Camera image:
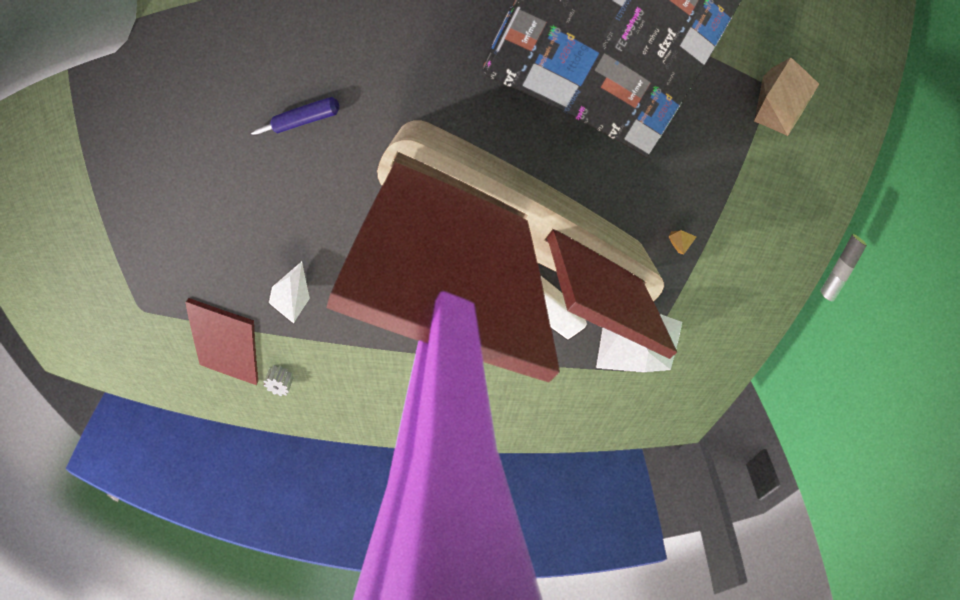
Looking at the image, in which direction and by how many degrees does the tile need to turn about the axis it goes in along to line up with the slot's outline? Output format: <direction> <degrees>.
clockwise 2
